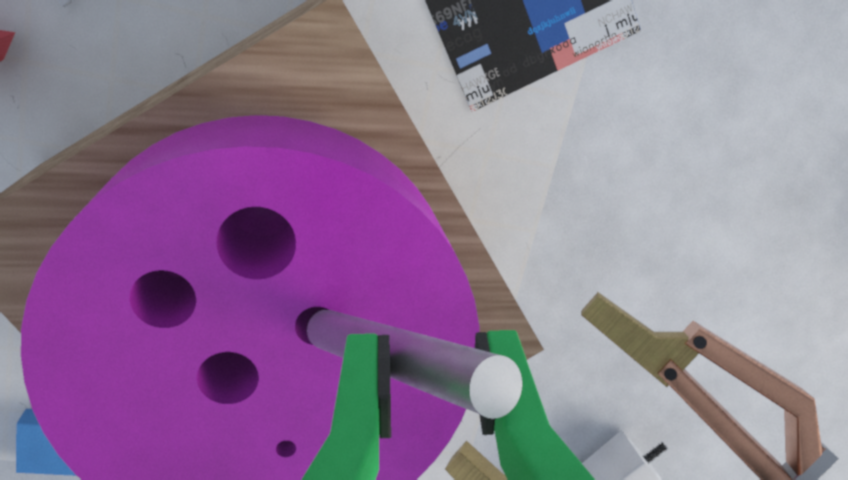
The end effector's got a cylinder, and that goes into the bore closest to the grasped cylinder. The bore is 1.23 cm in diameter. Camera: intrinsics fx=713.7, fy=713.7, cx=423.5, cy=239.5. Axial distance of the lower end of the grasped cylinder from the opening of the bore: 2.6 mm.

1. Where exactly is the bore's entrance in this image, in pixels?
x=316, y=326

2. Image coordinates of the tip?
x=325, y=329

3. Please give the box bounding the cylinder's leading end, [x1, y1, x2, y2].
[307, 309, 344, 348]

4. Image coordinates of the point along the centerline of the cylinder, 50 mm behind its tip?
x=406, y=356

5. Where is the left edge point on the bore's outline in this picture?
x=294, y=327

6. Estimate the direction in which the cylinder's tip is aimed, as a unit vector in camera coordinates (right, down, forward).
[-0.47, -0.01, 0.88]

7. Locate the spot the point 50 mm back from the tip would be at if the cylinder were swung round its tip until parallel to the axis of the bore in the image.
x=332, y=436

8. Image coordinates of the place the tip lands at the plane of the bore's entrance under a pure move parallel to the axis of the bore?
x=325, y=325

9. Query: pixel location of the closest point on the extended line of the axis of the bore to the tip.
x=316, y=330

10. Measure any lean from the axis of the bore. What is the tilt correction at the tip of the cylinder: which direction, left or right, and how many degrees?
Right, 20°

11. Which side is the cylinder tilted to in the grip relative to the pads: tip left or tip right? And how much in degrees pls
left, 26°

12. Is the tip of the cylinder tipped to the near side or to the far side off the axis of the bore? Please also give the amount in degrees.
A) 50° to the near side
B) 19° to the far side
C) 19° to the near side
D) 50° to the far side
B
